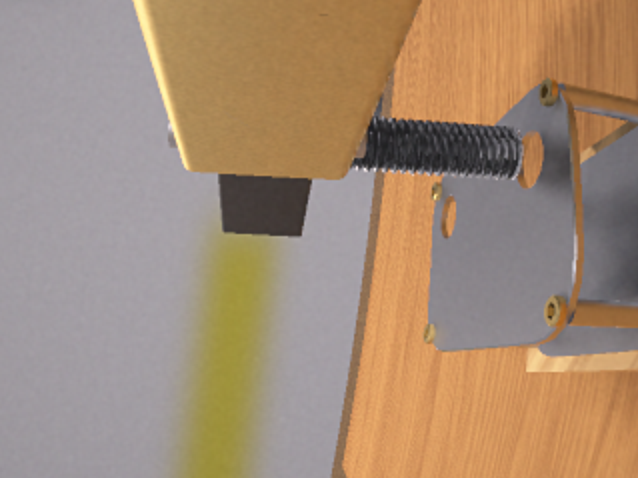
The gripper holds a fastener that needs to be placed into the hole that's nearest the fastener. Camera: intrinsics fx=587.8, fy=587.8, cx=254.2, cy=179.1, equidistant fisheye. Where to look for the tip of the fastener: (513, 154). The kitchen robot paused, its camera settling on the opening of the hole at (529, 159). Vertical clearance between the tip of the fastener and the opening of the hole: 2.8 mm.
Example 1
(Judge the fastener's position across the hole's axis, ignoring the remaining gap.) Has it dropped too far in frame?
No

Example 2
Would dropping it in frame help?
Yes

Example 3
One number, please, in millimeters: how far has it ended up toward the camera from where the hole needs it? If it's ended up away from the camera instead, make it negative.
-2.6 mm

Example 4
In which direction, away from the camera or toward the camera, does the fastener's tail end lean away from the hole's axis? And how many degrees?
Away, 0.8°

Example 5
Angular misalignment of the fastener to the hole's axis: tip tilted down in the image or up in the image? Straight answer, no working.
Up

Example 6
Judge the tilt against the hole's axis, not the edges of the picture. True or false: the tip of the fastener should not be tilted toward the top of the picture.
True

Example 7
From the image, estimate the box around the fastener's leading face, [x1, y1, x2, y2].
[502, 127, 524, 180]

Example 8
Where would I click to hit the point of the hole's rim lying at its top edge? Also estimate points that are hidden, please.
(533, 130)

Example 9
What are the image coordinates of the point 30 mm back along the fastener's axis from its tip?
(380, 144)

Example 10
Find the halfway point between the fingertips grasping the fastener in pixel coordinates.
(266, 158)

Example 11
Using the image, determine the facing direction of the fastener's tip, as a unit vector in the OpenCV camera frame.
[1.00, 0.06, -0.02]

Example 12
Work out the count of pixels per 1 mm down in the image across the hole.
4.7

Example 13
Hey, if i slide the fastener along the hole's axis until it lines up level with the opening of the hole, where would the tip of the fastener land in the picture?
(524, 155)

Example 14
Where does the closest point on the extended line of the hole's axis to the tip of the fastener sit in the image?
(517, 157)

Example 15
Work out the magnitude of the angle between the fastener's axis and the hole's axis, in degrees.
4.3°
